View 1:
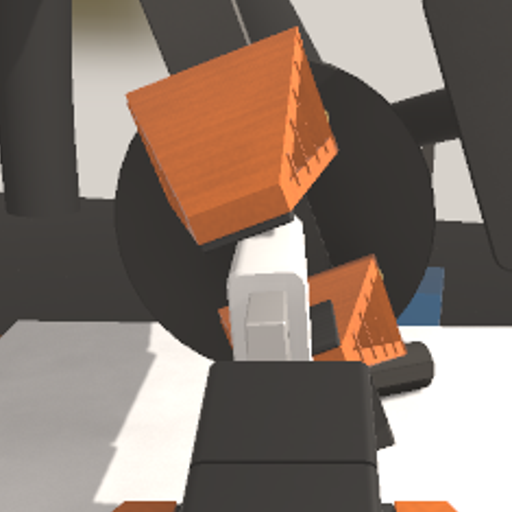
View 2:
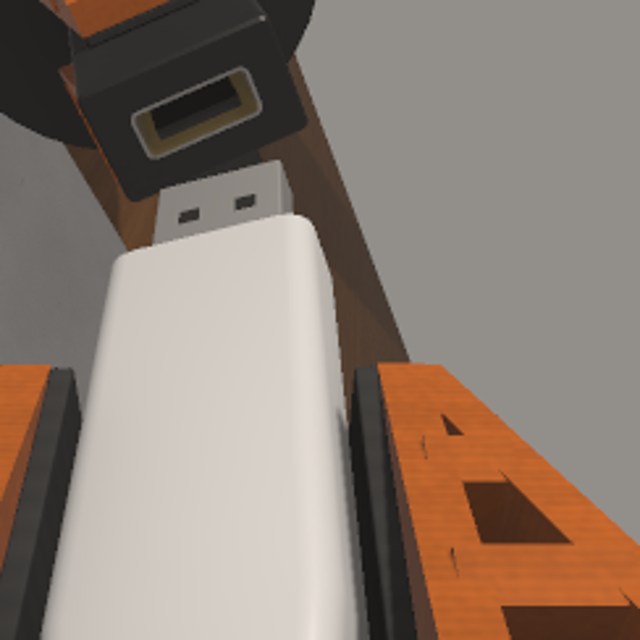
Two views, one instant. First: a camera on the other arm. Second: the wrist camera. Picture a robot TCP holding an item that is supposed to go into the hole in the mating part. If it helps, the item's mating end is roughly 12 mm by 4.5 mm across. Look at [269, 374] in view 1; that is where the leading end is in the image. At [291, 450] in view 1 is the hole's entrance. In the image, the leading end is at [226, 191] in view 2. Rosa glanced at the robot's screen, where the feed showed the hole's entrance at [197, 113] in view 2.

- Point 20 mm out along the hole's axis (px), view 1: [296, 334]
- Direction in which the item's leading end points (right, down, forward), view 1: [0.04, 0.36, -0.93]
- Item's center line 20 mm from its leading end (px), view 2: [219, 340]
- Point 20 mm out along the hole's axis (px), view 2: [234, 203]
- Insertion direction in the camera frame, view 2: [-0.22, -0.47, 0.86]
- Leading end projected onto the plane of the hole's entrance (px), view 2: [204, 137]
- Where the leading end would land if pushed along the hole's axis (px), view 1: [261, 453]
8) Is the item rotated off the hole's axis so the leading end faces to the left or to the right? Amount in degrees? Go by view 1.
1° right
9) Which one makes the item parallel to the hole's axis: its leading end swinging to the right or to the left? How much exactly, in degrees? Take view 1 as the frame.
1° left
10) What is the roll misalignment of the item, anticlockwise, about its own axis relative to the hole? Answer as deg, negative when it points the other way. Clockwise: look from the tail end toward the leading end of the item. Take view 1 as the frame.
-3
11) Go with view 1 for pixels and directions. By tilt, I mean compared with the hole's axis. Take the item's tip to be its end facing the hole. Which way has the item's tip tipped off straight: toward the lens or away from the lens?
Toward the lens, by 14°.
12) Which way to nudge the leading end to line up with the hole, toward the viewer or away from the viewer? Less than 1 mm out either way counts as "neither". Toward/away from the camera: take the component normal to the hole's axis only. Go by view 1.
neither
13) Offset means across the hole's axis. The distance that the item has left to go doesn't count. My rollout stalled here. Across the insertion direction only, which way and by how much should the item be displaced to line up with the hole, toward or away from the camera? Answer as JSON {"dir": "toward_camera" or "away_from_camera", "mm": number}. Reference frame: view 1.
{"dir": "toward_camera", "mm": 0.6}
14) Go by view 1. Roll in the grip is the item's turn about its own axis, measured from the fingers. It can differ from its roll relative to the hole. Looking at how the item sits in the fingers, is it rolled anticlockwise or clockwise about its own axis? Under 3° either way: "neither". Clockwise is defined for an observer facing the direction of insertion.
Anticlockwise
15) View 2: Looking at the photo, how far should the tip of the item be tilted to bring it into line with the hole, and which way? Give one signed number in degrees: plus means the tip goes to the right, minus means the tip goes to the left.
-14°
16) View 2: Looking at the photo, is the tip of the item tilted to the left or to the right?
To the right.
